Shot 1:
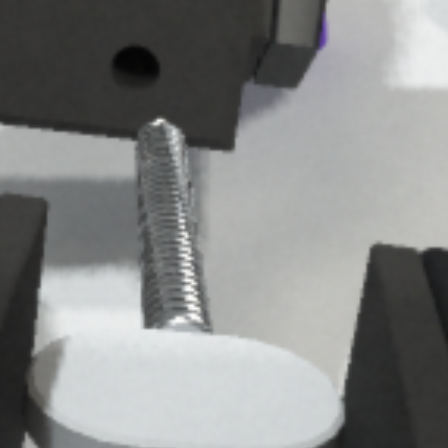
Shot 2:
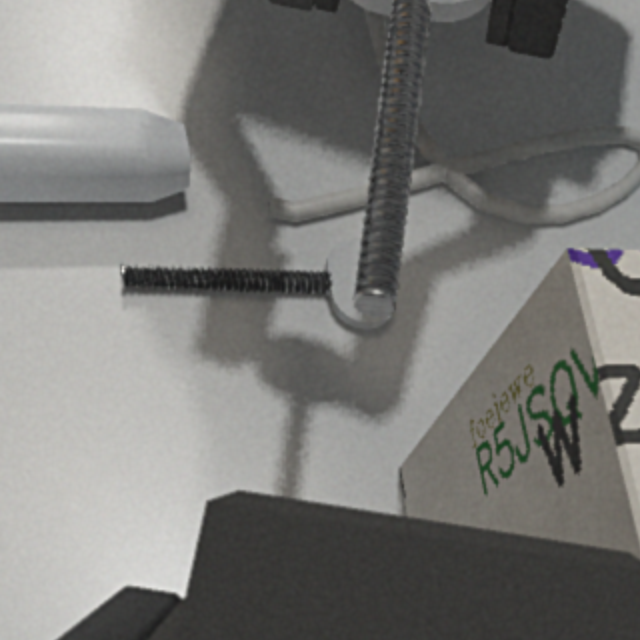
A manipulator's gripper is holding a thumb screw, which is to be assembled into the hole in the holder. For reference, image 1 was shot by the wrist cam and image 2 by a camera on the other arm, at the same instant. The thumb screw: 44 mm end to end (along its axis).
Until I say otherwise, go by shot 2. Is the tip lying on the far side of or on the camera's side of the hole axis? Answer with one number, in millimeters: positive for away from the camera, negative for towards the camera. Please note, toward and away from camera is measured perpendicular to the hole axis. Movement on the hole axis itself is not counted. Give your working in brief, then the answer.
Shot 2: tip at (374, 306), hole at (363, 547)
Shot 1: tip at (159, 142), hole at (135, 69)
Let g be the gap along the axis, d the offset away from shot 2's camera, and s the offset to the right in shot 2
s ≈ -2.7 mm
In shot 2 it looks 21.1 mm out along the axis: 0.97 g - 0.26 d - 0.01 s = 21.1
In shot 1 it looks 5.5 mm out along the axis: 0.29 g + 0.95 d + 0.07 s = 5.5
Solving: g = 21.6 mm, d = -0.6 mm
Answer: -0.6
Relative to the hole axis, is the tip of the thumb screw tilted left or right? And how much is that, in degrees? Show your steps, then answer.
Tip at (374, 306)
30 mm back along its center line: (408, 32)
If it were straight, that would be at (423, 36)
The difference has a component of 15.5 px left
At about 10.35 px/mm, that's 15.5 / 10.35 = 1.5 mm
Its rear end leans asin(1.5 / 30) = 3° that way, so its tip points right
Answer: right, 3°
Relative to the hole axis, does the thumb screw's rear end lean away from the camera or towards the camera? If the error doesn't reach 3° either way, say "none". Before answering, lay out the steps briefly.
Tip at (374, 306)
30 mm back along its center line: (408, 32)
If it were straight, that would be at (423, 36)
The difference has a component of 0.9 px towards the camera
At about 8.83 px/mm, that's 0.9 / 8.83 = 0.1 mm
Its rear end leans asin(0.1 / 30) = 0° that way
Answer: none
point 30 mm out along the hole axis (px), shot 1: (120, 188)
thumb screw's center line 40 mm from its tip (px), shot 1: (185, 418)
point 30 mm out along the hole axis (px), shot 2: (417, 236)
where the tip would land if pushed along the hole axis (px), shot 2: (331, 540)
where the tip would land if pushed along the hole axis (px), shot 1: (164, 64)
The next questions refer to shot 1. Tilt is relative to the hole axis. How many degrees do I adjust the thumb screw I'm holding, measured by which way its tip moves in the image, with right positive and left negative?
3°
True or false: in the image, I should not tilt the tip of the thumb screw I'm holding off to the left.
True
